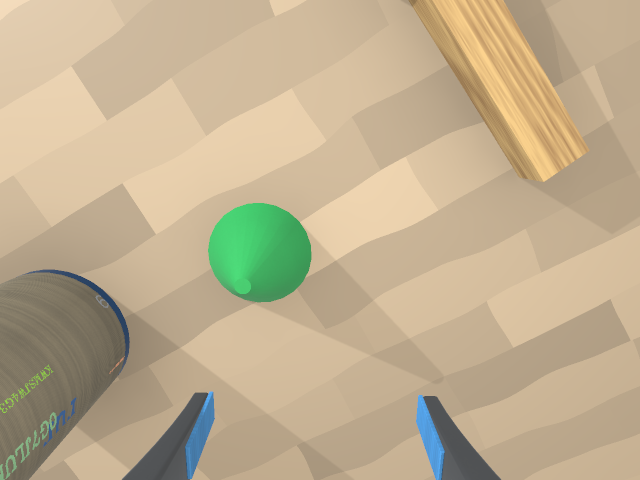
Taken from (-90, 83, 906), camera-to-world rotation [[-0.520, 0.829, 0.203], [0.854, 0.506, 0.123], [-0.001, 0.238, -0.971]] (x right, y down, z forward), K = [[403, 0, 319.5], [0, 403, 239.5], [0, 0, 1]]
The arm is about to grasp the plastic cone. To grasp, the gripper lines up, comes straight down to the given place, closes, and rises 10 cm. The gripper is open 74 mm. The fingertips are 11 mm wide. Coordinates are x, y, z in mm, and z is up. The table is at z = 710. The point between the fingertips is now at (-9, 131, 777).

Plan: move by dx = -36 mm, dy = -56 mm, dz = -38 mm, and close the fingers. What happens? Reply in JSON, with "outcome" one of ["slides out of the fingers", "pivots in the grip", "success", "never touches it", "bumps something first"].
{"outcome": "never touches it"}

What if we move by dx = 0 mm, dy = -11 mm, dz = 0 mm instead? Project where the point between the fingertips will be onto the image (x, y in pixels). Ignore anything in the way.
(289, 392)

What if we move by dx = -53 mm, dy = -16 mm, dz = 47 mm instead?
(377, 329)
